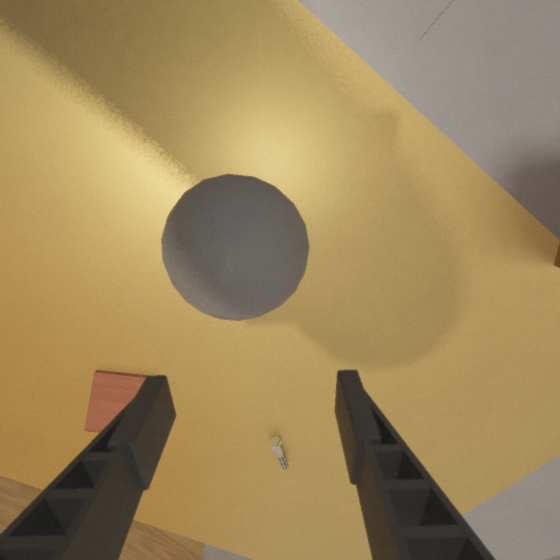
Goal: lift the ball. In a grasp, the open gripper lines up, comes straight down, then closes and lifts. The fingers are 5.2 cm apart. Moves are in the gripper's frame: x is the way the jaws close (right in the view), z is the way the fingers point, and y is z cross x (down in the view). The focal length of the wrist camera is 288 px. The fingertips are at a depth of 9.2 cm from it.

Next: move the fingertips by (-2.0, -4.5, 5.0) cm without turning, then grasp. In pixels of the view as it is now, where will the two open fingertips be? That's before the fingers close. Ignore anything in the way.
(145, 222) and (271, 218)

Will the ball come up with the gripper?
No
